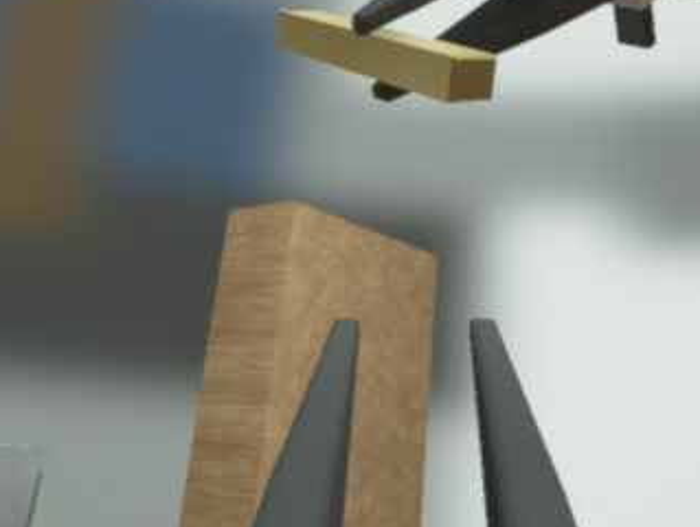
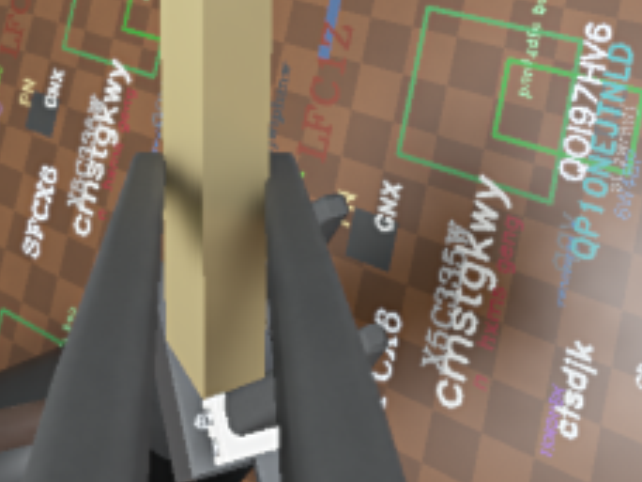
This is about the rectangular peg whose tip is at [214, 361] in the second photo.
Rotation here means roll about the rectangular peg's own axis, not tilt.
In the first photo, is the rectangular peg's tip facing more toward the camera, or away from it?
Toward

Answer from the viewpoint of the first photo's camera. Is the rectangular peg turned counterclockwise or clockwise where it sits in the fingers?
Clockwise

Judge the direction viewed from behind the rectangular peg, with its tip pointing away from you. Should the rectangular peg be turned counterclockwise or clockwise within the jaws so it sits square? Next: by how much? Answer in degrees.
26° clockwise

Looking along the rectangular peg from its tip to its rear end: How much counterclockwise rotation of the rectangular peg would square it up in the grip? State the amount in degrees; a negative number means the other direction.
26
